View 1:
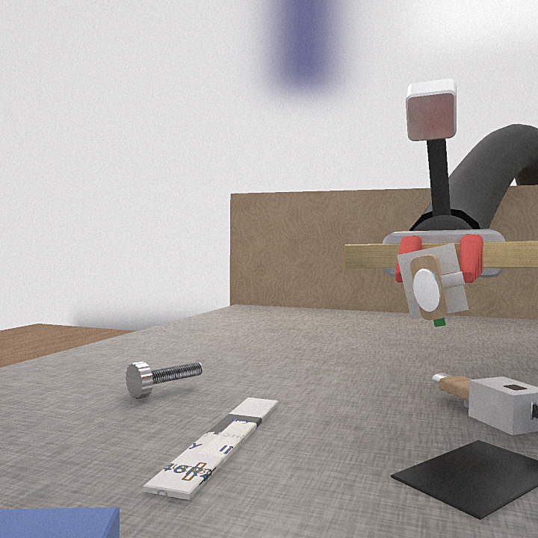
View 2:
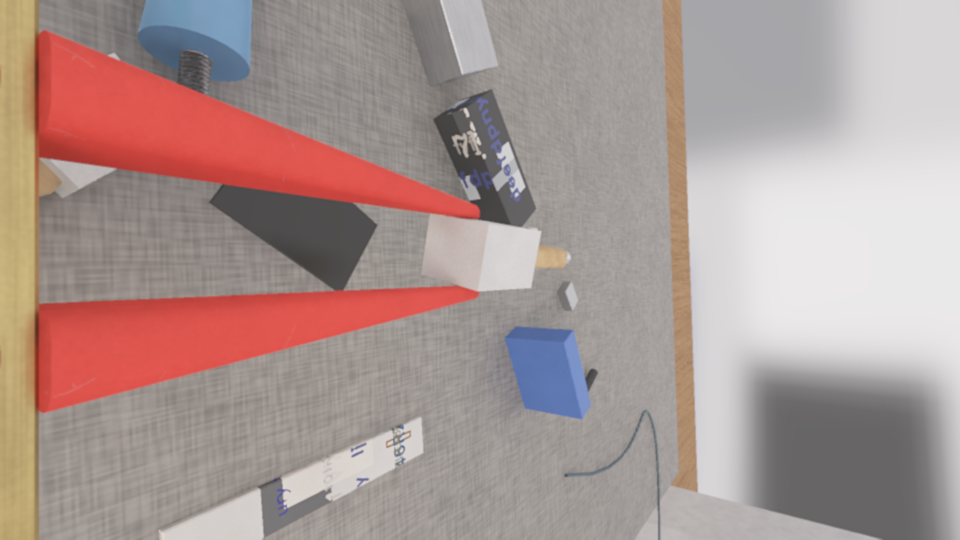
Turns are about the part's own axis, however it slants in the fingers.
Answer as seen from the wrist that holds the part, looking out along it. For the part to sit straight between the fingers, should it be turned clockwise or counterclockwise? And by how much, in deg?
Counterclockwise, 12°
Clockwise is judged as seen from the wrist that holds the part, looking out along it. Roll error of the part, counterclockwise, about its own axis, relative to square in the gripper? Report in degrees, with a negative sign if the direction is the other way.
-12
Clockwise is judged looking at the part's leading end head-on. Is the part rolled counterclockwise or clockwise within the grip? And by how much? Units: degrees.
Counterclockwise, 12°
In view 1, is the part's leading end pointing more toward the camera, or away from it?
Toward
